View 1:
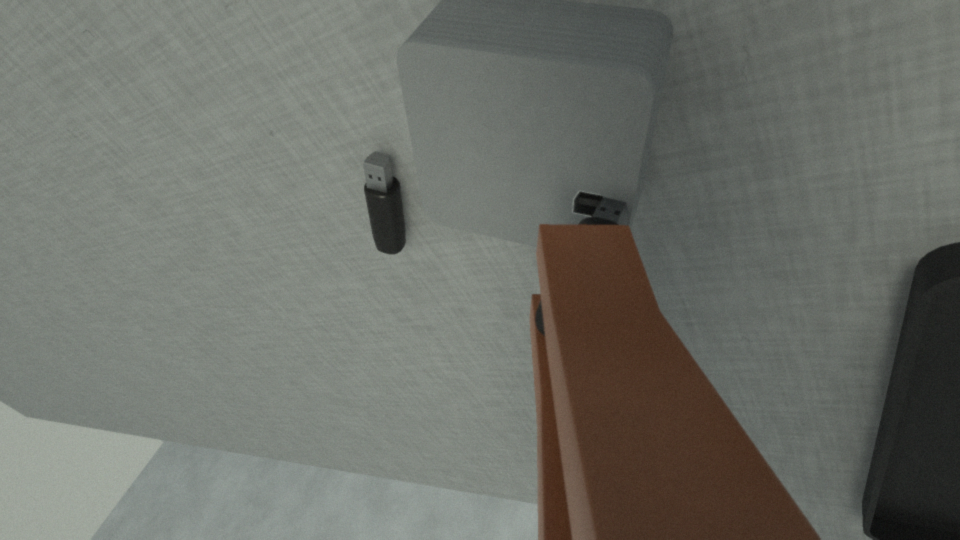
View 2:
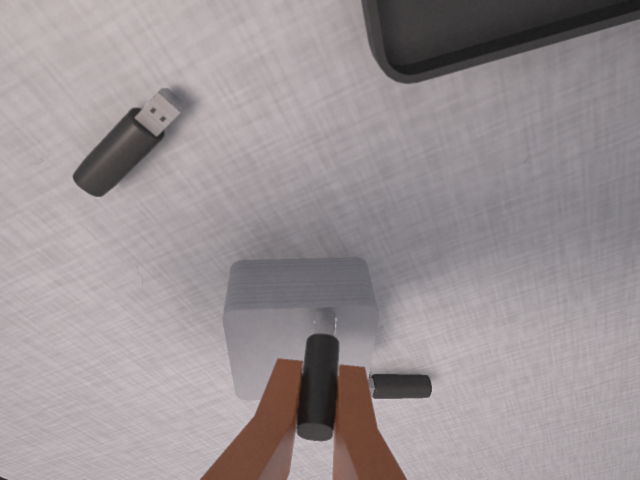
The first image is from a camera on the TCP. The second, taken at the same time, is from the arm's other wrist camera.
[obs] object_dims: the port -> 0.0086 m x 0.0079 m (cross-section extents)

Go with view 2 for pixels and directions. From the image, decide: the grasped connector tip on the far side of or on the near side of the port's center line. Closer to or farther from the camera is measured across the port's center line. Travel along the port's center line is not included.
near side
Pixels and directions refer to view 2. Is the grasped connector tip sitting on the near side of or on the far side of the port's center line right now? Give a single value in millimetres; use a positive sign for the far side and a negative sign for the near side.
-6.2
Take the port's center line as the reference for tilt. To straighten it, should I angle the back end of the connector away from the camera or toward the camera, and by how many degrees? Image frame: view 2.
Toward the camera, 2 degrees
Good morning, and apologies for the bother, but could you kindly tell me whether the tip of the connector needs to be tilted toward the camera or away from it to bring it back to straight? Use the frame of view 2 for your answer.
Away
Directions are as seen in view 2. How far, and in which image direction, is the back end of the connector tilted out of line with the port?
9° to the left
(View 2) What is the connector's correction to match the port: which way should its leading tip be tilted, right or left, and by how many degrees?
Left, 9 degrees
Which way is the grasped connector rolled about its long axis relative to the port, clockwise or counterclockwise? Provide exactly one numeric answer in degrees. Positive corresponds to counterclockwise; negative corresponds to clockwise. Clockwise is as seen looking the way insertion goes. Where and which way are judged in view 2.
-1
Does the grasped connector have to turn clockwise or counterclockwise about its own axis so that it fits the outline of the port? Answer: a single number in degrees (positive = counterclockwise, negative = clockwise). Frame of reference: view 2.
1
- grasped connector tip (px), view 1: [613, 210]
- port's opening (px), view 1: [589, 204]
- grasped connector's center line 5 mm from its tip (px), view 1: [608, 221]
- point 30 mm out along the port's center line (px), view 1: [559, 289]
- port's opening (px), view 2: [325, 326]
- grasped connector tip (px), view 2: [325, 317]
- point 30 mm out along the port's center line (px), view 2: [332, 395]
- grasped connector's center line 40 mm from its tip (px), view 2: [316, 419]
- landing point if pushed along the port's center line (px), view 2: [325, 315]
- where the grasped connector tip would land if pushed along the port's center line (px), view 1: [613, 208]
